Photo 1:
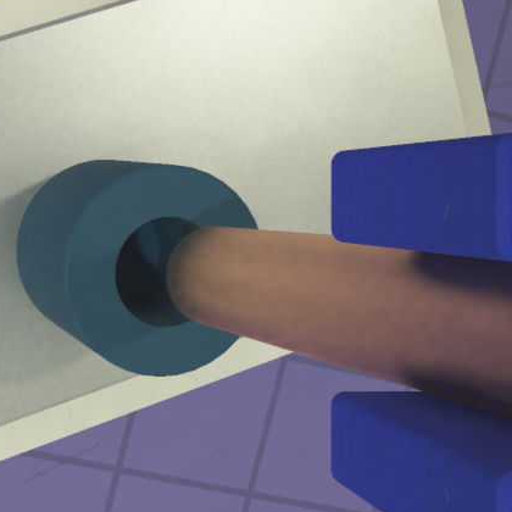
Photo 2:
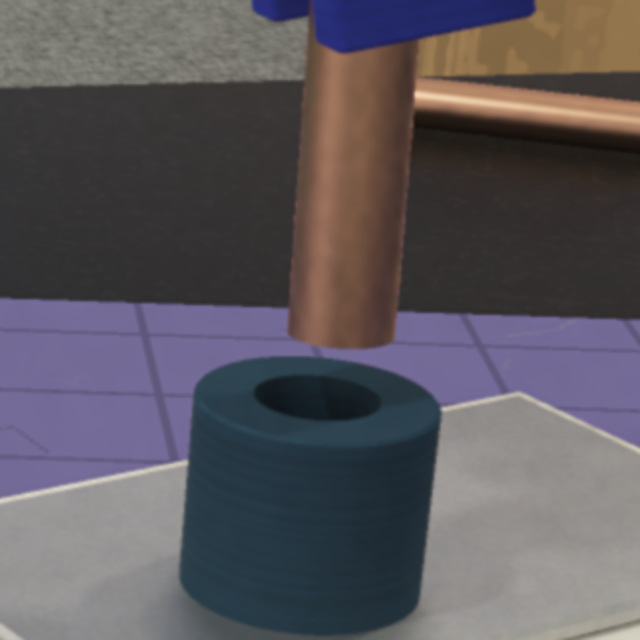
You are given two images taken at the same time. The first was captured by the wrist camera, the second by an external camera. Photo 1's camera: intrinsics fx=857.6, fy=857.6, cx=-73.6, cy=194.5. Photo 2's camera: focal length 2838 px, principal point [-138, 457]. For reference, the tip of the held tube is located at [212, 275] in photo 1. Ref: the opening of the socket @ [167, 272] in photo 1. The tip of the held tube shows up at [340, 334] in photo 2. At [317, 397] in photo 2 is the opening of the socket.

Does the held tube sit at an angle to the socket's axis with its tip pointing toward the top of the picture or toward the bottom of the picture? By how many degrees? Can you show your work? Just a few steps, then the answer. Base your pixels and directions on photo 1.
Tip at [212, 275]
30 mm back along its center line: [383, 307]
If it were straight, that would be at [382, 331]
The difference has a component of 23.4 px toward the top of the picture
At about 11.49 px/mm, that's 23.4 / 11.49 = 2.0 mm
Its tail end leans asin(2.0 / 30) = 4° that way, so its tip points toward the bottom of the picture
Answer: 4° down
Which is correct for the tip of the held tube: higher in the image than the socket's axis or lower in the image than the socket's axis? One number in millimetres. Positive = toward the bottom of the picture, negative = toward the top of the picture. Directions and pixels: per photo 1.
-1.4
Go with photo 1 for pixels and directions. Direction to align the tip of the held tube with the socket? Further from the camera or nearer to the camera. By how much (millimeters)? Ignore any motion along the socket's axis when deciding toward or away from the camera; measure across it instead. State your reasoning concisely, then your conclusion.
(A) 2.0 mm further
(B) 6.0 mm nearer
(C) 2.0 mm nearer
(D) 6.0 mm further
Photo 1: tip at [212, 275], socket at [167, 272]
Photo 2: tip at [340, 334], socket at [317, 397]
Let g be the gap along the axis, d the offset away from photo 1's camera, and s the offset downward in photo 1
s ≈ -1.4 mm
In photo 1 it looks 5.0 mm out along the axis: 0.45 g + 0.89 d + 0.01 s = 5.0
In photo 2 it looks 7.3 mm out along the axis: 0.94 g + 0.03 d - 0.35 s = 7.3
Solving: g = 7.2 mm, d = 2.0 mm
Answer: C
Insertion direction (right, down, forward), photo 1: [-0.17, -0.07, 0.98]
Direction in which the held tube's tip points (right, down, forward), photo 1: [-0.17, 0.00, 0.99]
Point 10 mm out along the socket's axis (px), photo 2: [325, 313]
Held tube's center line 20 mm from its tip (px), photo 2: [354, 159]
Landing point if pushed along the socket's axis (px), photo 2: [334, 394]
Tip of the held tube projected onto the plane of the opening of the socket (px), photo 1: [185, 266]
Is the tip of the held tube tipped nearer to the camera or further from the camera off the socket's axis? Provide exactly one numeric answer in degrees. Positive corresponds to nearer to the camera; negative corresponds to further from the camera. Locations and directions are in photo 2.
4
